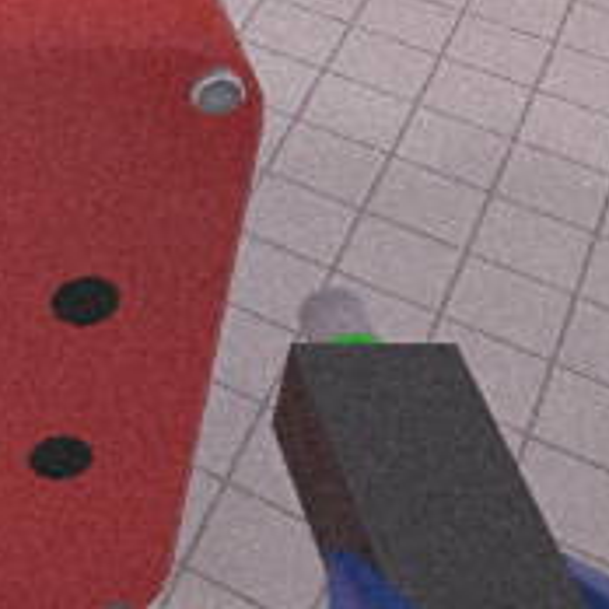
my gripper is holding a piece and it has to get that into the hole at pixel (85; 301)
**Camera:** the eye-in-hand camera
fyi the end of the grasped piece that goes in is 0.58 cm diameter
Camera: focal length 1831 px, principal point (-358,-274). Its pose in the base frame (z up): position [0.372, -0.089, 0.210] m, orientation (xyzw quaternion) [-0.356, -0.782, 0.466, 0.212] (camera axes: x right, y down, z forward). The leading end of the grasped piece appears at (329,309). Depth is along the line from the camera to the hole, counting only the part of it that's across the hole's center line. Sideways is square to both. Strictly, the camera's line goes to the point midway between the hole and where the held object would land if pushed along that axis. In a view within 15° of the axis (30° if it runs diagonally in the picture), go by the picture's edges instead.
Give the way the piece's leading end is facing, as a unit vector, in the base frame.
[-0.75, -0.66, 0.01]
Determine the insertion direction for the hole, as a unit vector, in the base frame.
[-0.75, -0.66, 0.00]
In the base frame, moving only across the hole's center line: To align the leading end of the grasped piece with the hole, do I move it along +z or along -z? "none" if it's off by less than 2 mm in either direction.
-z
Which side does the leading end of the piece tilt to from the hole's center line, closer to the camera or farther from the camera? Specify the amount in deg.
1° closer
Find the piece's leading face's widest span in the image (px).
68
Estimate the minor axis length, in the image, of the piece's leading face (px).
46
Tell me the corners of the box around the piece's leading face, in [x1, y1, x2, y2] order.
[296, 285, 362, 332]
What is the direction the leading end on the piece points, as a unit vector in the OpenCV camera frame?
[0.00, -0.48, 0.87]
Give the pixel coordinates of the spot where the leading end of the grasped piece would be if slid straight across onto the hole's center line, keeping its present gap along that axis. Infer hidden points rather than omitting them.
(105,372)
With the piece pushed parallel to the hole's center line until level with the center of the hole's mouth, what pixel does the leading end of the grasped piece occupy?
(299,239)
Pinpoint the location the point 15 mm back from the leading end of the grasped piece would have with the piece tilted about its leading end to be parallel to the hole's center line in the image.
(390,448)
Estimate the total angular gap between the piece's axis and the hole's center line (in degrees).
1
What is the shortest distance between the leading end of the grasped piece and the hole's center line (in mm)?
20
